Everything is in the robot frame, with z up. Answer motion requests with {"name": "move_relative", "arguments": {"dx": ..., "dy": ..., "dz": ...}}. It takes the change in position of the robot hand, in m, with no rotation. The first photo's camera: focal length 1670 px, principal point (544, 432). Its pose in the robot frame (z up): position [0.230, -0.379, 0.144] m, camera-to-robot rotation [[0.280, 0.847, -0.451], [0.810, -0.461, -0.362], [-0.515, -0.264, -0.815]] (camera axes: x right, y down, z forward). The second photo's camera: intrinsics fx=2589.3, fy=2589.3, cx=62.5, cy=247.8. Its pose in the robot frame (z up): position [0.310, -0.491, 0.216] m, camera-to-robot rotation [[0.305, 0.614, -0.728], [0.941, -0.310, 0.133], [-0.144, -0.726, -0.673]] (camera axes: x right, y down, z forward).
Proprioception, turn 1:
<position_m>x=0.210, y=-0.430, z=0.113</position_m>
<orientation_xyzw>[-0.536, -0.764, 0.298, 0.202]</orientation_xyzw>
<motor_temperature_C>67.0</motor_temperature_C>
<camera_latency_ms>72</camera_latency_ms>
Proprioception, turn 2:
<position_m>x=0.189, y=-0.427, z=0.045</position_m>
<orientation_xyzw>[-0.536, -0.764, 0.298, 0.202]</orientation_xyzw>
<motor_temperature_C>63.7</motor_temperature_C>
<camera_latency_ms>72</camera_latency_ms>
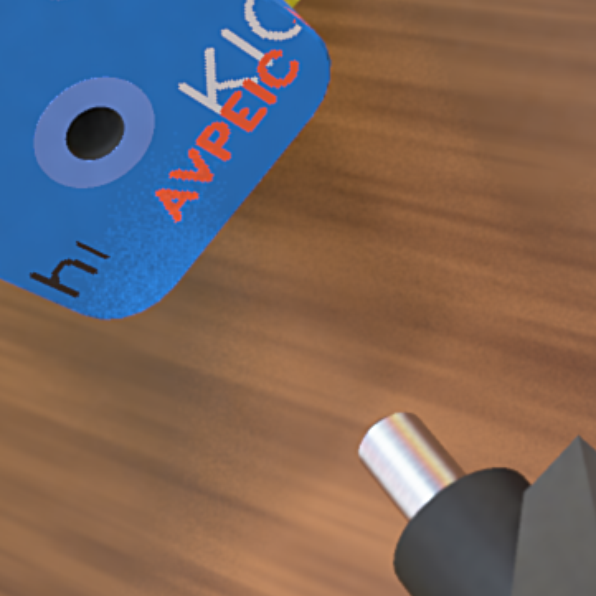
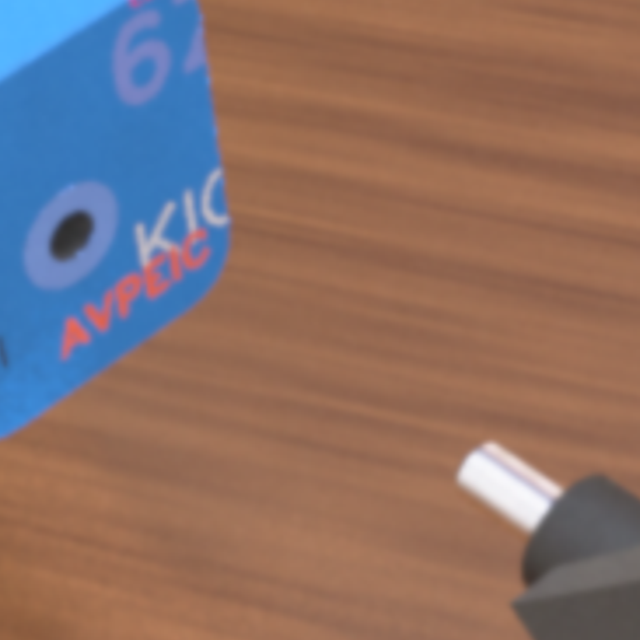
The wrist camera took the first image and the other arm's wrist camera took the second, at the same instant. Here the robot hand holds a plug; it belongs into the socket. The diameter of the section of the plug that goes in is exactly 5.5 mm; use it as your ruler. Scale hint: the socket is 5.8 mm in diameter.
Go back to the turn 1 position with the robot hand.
{"name": "move_relative", "arguments": {"dx": 0.021, "dy": -0.003, "dz": 0.068}}

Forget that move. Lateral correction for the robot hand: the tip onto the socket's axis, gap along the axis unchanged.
{"name": "move_relative", "arguments": {"dx": 0.001, "dy": -0.004, "dz": -0.001}}
